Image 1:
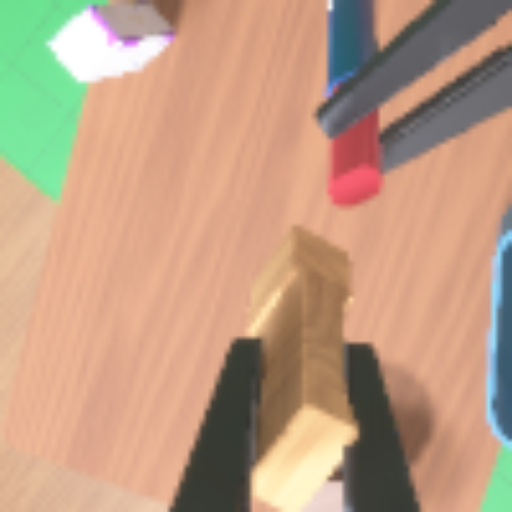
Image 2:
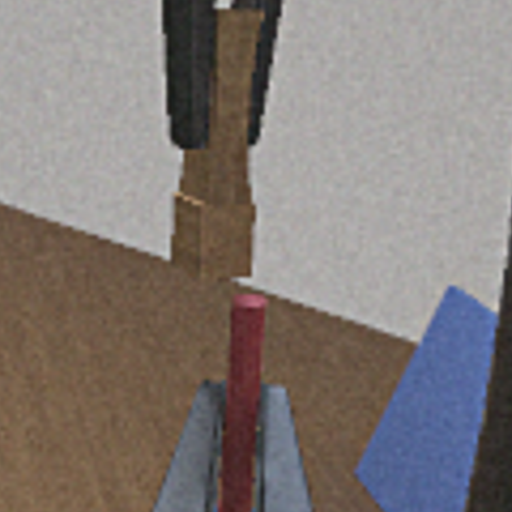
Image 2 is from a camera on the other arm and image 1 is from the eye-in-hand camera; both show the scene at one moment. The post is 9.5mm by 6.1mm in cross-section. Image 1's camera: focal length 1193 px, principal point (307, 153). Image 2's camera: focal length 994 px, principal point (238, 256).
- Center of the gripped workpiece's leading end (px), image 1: (299, 269)
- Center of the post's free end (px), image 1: (355, 187)
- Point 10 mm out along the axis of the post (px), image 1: (356, 217)
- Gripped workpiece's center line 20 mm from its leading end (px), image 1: (299, 337)
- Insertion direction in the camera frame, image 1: [0.03, -0.44, 0.90]
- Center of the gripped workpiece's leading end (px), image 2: (210, 270)
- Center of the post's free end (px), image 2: (249, 300)
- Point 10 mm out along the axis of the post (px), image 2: (253, 245)
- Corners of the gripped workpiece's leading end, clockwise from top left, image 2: (169, 263), (221, 260), (253, 277), (197, 281)
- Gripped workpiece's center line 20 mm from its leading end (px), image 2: (215, 167)
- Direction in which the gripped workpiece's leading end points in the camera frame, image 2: [-0.05, 0.98, 0.21]
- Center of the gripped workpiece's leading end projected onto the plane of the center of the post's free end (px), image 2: (209, 279)
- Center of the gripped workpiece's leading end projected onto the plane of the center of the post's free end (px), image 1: (299, 264)

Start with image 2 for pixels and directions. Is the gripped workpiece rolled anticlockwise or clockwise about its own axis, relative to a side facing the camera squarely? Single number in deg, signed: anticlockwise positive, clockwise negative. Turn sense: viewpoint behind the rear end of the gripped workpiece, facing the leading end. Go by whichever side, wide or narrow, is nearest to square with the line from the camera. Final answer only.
24

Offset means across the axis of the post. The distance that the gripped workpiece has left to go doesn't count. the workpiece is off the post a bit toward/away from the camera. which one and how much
away, 16 mm

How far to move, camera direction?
16 mm toward the camera.

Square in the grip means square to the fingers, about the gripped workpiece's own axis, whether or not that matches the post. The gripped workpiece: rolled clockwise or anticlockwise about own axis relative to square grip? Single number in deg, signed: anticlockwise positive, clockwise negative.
-30

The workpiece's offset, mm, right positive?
-8 mm

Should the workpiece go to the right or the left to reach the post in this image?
The right

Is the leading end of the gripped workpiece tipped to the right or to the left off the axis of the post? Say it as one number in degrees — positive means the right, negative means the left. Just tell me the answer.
1

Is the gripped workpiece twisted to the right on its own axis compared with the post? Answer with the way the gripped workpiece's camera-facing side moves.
Yes

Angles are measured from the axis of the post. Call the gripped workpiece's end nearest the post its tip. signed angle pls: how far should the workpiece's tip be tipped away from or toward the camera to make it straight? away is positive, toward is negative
-2°

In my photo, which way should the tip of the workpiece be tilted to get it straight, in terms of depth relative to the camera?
Toward the camera
